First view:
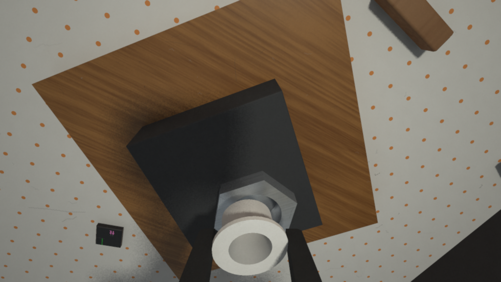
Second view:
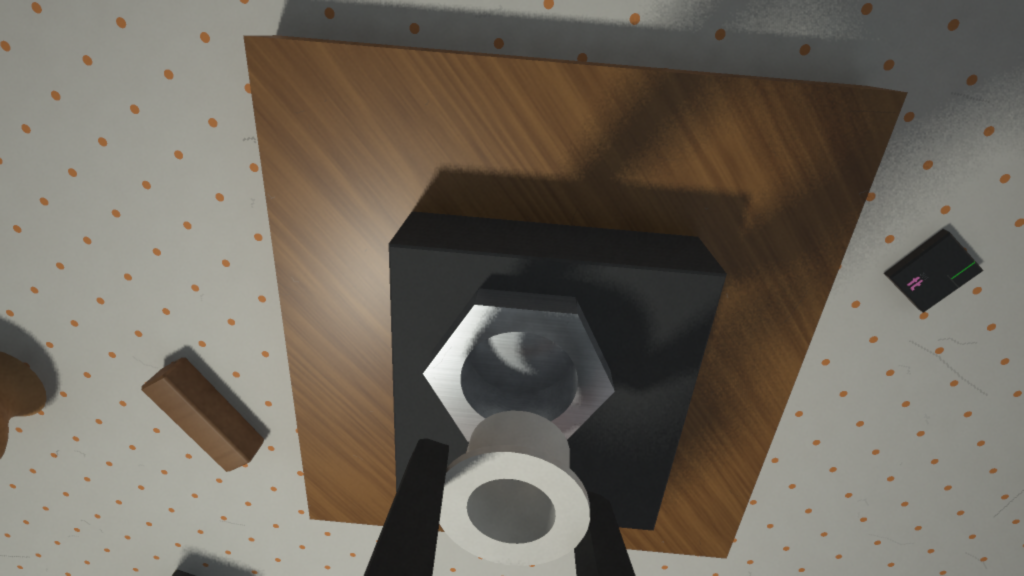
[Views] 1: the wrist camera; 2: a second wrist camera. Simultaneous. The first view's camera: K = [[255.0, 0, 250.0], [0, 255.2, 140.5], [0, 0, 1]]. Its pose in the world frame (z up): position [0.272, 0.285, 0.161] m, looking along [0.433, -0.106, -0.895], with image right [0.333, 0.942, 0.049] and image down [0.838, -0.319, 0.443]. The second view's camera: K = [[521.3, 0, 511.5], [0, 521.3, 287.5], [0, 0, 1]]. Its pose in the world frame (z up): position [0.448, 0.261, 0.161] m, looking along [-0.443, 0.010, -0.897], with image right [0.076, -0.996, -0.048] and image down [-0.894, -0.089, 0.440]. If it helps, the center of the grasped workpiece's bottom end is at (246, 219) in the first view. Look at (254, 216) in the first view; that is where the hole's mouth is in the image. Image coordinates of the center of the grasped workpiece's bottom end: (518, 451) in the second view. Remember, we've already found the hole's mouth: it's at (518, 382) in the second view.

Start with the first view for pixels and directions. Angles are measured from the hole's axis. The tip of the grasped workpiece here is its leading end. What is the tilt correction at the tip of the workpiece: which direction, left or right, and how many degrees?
Right, 3°
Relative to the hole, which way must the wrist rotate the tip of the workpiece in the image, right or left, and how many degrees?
Right, 3 degrees
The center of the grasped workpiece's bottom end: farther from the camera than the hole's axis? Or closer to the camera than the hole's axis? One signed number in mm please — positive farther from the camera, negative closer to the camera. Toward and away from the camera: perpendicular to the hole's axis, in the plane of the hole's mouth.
-10
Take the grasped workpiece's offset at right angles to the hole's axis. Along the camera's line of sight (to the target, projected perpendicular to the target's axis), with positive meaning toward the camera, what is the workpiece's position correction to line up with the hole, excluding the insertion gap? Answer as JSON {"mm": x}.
{"mm": -10}
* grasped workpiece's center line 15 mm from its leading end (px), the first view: (249, 243)
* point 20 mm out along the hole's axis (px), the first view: (257, 245)
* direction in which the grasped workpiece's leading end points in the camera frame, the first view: [-0.11, -0.43, 0.90]
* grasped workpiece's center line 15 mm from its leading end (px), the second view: (512, 500)
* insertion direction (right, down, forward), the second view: [0.05, -0.44, 0.90]
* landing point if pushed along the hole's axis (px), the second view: (520, 416)
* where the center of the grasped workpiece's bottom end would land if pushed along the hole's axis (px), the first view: (245, 202)
